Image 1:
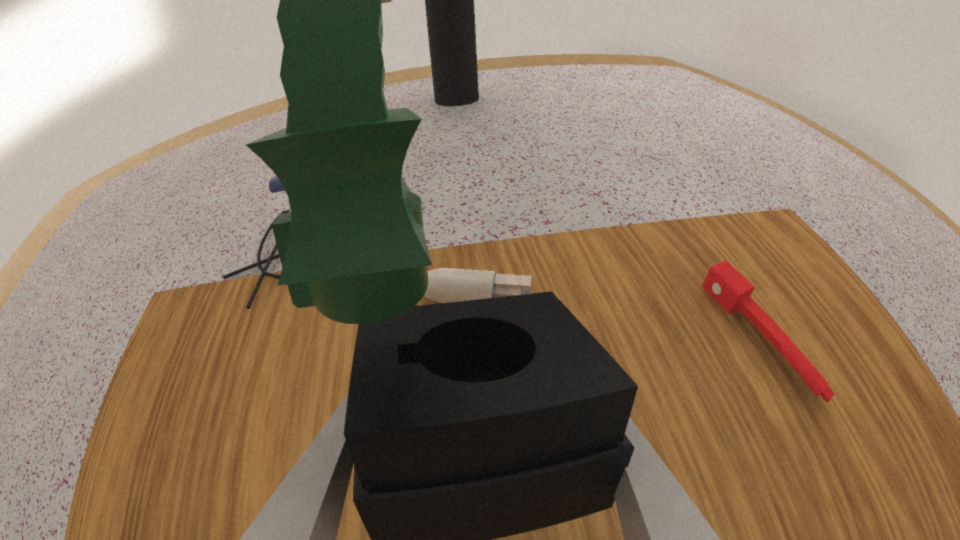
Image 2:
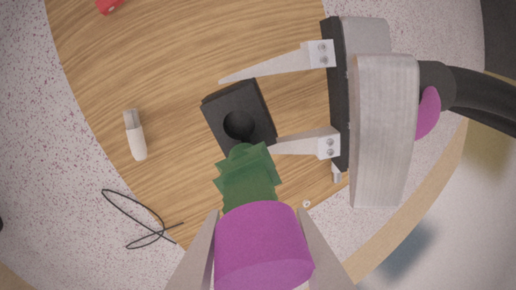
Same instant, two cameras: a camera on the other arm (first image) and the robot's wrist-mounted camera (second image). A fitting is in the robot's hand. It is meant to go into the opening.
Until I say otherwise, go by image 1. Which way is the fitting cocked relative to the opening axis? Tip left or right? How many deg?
Right, 2°

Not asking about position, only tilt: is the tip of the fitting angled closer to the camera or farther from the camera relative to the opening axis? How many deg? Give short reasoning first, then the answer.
If it were straight, the fitting would be seen about 67° from end-on
It's seen about 61° from end-on
Its back end leans 67 - 61 = 6° closer to the camera, so its tip points farther from the camera
=> Farther, 6°

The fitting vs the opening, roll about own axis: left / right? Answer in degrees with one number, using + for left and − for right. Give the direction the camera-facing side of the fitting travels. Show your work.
Across its tip, its midline runs from (308, 299) to (434, 283)
Matched to the opening, that would run from (309, 298) to (434, 283)
So it's rolled about 1° right
=> -1
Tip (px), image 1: (370, 291)
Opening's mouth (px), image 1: (475, 345)
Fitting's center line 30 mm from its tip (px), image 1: (342, 74)
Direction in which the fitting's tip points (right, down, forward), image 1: [0.02, 0.89, 0.46]
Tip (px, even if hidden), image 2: (244, 156)
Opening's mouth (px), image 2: (238, 125)
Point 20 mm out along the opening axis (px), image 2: (235, 139)
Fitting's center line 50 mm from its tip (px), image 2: (254, 224)
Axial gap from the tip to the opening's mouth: 9.4 mm
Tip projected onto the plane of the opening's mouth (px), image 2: (245, 148)
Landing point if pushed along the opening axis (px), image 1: (379, 346)

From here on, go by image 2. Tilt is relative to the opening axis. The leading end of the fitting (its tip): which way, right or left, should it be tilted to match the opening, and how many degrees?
Right, 6°
